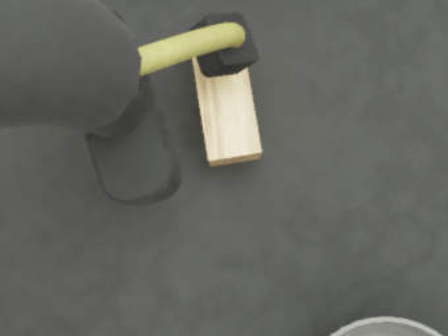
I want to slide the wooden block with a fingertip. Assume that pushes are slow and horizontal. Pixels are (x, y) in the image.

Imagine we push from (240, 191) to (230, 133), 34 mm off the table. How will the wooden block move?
It slides along with almost no turn.
